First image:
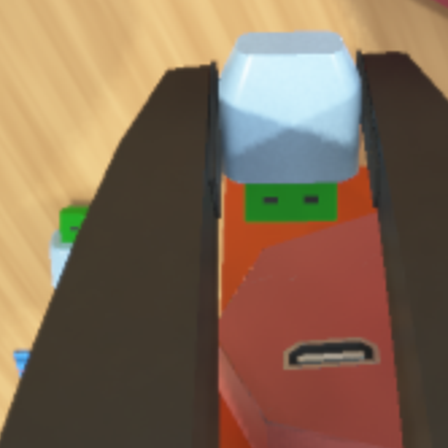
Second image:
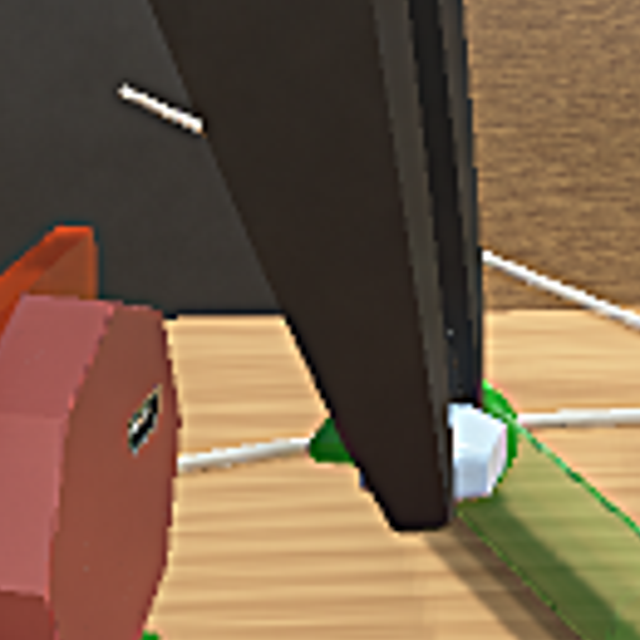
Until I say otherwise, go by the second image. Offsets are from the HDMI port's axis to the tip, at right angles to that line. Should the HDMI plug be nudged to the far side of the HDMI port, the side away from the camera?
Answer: No

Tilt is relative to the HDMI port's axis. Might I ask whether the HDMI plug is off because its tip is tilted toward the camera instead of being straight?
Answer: No

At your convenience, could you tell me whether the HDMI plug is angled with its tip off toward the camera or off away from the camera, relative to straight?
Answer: Away

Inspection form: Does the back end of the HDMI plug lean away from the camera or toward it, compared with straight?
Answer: The back end leans 3° toward the camera.
